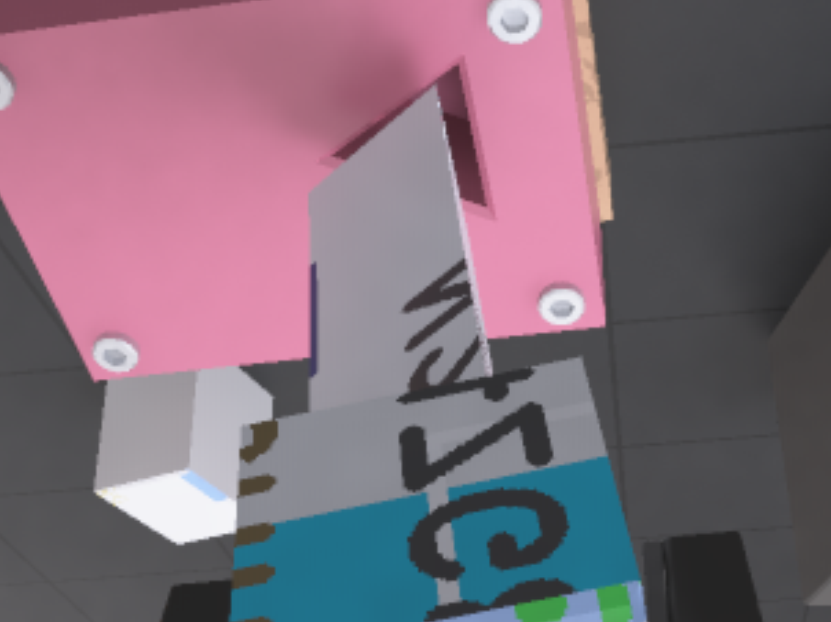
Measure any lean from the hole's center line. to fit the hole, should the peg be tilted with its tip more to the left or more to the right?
right
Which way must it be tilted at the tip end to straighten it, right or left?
right
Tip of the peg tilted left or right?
Left
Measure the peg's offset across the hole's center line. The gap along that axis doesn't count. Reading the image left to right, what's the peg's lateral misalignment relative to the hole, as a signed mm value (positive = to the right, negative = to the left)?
-2.1 mm
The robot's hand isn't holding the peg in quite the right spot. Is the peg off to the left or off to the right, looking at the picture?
It's off to the left.
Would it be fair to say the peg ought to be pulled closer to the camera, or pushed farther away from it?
pushed
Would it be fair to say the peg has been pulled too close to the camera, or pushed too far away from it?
pulled
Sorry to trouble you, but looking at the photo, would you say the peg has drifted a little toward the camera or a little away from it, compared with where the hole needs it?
toward
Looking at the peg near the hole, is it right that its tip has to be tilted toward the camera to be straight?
Yes
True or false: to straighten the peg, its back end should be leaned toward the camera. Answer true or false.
false
